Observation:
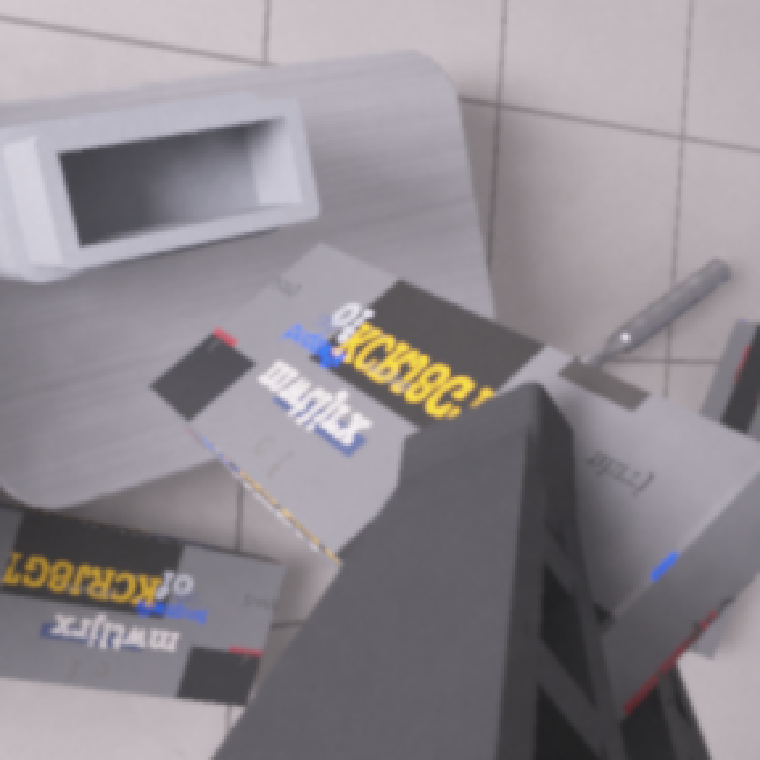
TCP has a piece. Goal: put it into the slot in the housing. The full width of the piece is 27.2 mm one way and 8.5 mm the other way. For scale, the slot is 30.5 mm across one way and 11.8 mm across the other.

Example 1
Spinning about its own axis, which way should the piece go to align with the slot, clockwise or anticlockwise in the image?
It should go clockwise.
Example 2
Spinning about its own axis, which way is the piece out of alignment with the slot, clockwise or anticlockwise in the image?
It's out anticlockwise.
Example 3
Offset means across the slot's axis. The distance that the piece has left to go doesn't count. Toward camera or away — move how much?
4.5 mm toward the camera.
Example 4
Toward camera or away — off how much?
4.5 mm away from the camera.
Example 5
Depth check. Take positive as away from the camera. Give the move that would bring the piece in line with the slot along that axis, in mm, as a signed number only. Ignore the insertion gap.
-4.5
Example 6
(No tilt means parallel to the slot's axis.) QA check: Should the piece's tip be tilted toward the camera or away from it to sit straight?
The tip should be tilted 2° toward the camera.
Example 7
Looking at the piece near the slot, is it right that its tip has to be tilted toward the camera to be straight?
Yes
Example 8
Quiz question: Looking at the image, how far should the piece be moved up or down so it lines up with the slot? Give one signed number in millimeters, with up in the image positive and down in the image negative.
+19.6 mm
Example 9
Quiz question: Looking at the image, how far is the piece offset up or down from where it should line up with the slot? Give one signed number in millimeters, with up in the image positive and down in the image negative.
-19.6 mm
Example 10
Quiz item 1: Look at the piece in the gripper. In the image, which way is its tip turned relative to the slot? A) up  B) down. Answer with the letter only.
A
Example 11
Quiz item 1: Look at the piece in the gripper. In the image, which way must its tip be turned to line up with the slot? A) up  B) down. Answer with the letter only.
B
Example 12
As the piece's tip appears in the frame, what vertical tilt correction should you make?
Tip tilted down
